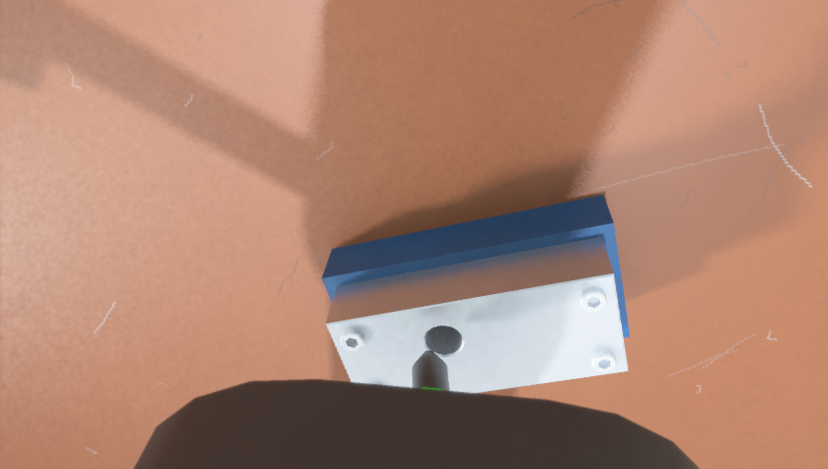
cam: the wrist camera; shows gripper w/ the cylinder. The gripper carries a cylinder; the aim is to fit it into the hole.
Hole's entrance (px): [443, 341]
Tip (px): [428, 354]
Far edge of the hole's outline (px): [442, 355]
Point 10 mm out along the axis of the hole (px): [441, 369]
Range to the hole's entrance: 16.3 cm
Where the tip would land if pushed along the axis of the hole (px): [430, 335]

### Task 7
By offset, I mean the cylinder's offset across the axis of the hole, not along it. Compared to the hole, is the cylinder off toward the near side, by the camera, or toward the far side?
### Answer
Toward the near side, 2 mm.

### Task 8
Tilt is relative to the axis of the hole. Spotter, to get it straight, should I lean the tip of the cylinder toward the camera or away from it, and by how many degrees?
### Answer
Away from the camera, 3.3°

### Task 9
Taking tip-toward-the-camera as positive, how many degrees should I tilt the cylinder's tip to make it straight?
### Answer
-3.3 degrees

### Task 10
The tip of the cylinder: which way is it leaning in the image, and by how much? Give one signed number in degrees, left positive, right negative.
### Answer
6.3°

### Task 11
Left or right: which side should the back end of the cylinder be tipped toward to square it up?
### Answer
Left

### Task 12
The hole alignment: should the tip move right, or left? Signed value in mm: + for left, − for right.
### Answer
-3

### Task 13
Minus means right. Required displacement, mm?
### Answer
-3 mm
